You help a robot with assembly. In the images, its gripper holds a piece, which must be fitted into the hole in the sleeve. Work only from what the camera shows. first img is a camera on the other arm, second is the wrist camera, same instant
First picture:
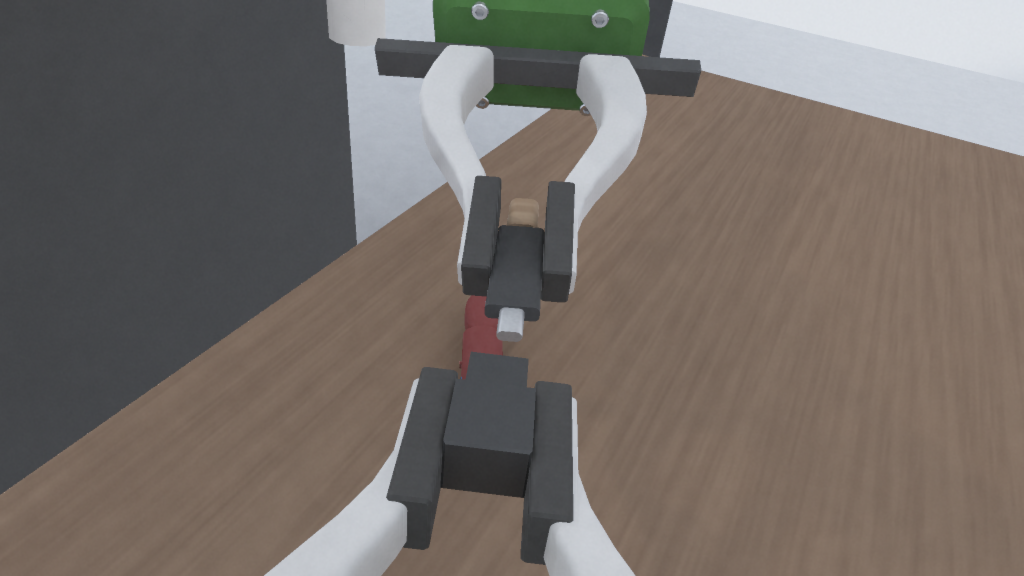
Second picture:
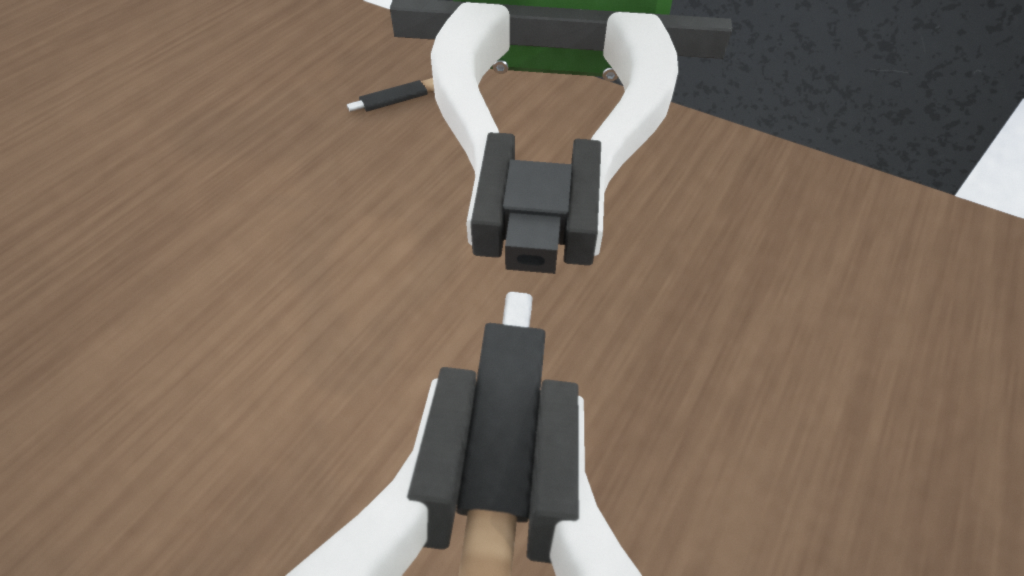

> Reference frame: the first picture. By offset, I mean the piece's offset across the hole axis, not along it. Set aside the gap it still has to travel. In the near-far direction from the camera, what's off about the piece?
It's too near the camera.
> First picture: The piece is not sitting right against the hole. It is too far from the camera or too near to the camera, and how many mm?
Too near to the camera, by 1 mm.
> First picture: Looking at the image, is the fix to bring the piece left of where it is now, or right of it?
The fix is to bring it left.
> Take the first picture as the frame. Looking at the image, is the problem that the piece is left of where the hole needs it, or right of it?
It's right of it.
